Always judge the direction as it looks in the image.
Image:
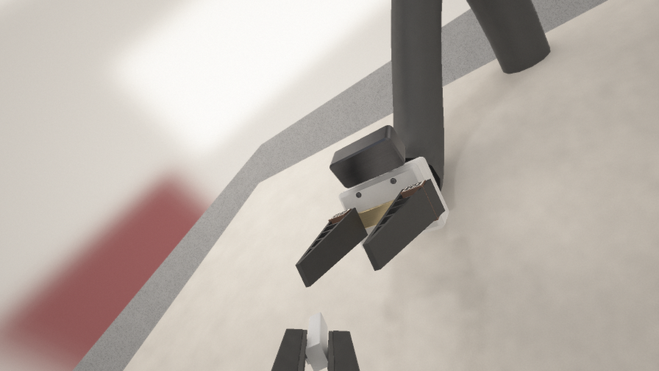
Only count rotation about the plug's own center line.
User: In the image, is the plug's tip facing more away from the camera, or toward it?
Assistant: away
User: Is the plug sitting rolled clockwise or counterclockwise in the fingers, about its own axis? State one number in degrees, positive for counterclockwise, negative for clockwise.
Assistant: 27
